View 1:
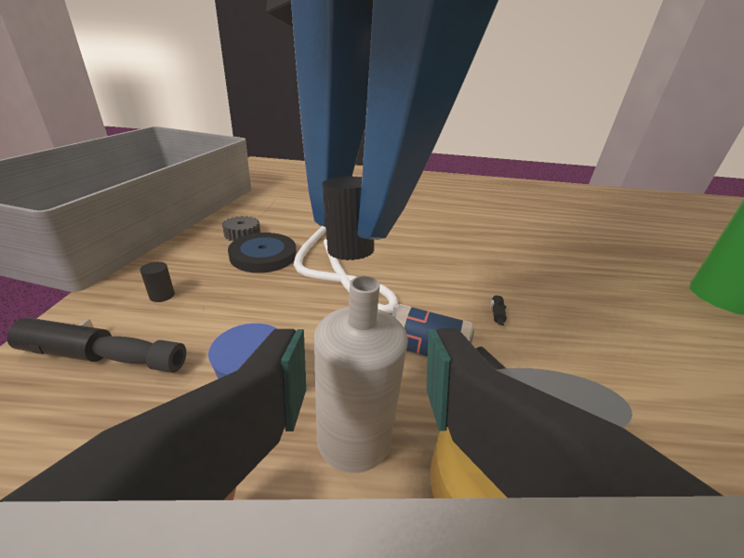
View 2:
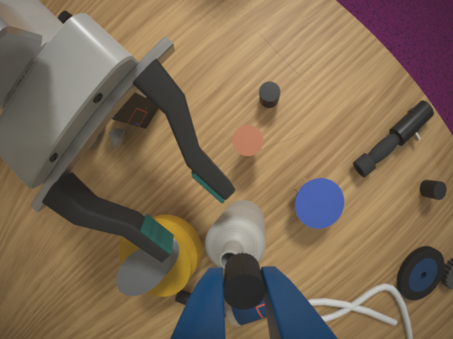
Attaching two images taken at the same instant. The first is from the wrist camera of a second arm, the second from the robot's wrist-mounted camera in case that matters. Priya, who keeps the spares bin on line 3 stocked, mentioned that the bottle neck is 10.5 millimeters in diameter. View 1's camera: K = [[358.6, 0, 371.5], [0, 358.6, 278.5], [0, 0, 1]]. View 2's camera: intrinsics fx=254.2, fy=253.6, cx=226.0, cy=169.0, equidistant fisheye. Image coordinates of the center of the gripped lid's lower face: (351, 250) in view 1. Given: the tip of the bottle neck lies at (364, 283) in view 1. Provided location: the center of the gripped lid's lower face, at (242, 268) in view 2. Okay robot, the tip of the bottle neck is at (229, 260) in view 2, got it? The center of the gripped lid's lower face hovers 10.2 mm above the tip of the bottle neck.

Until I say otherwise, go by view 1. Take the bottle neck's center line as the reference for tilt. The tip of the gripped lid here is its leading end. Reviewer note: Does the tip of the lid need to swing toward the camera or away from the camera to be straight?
The tip needs to swing 4.5° away from the camera.
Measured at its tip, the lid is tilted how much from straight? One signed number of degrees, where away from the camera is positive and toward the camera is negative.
-4.5°
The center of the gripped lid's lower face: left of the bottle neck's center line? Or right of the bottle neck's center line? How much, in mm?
Left, 5 mm
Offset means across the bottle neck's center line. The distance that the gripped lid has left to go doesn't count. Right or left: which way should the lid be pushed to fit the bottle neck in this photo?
It should be pushed to the right.
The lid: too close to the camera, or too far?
Too far
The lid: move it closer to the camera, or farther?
Closer
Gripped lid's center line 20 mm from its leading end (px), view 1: (348, 191)
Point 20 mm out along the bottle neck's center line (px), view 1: (368, 230)
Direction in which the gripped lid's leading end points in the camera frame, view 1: [0.02, 0.88, 0.48]
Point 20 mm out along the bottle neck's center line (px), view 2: (223, 278)
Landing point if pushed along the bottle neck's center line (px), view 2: (243, 260)
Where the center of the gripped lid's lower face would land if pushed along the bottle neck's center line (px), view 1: (350, 275)
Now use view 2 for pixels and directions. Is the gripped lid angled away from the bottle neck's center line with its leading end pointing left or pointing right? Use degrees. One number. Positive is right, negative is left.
-6.4
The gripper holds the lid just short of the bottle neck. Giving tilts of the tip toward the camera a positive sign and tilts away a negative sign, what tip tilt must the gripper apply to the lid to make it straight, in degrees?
+1.8°
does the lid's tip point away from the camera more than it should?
yes
